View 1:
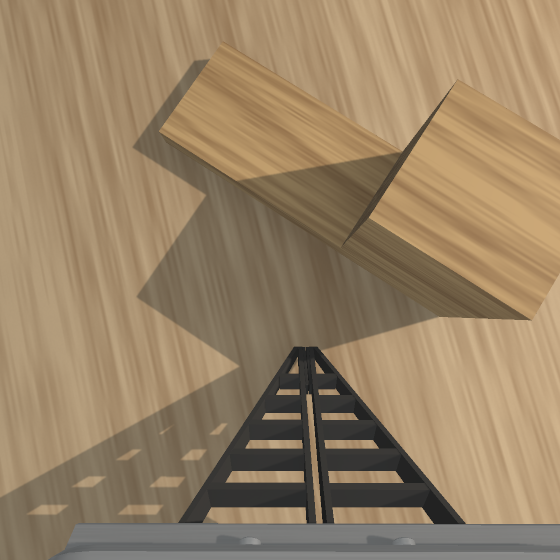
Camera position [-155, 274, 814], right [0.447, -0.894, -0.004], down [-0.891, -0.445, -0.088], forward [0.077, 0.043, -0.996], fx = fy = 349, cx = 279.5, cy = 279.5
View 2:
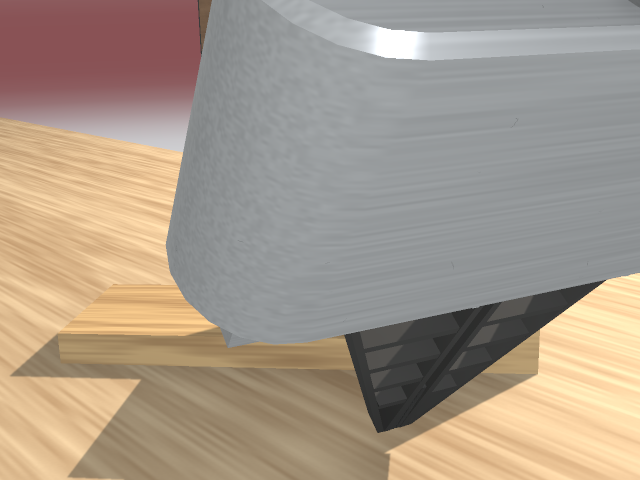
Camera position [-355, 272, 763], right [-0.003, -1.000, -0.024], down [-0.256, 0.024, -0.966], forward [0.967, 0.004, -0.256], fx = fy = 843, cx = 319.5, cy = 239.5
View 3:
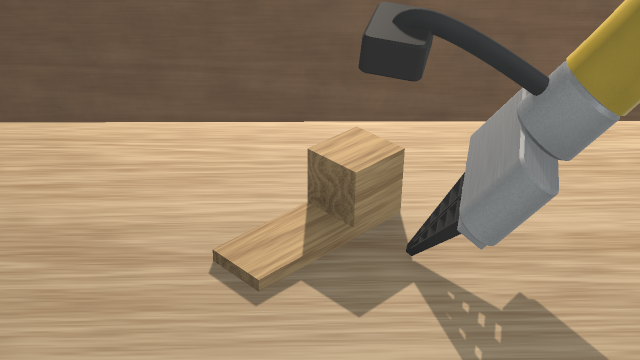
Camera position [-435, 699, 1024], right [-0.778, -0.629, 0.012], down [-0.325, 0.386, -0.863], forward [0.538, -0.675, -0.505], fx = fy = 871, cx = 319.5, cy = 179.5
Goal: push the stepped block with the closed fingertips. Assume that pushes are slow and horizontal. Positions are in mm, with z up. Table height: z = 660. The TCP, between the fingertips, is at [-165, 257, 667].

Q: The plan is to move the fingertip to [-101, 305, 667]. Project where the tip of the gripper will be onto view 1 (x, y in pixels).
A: [273, 167]

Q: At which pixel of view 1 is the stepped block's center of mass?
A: [401, 201]

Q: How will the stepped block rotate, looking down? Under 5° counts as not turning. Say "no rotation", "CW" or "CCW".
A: CW

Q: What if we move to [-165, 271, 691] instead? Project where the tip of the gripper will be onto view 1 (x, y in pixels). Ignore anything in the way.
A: [274, 341]
